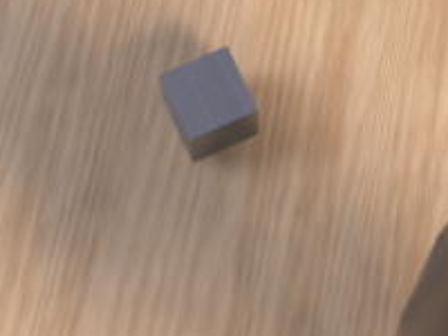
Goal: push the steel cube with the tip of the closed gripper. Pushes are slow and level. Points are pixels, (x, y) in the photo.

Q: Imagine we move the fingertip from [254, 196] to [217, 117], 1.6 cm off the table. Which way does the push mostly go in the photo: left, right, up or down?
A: up

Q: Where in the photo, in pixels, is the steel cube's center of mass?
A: [209, 105]

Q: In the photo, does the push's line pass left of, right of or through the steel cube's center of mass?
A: Through it

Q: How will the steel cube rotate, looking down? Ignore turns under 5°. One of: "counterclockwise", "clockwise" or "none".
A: none
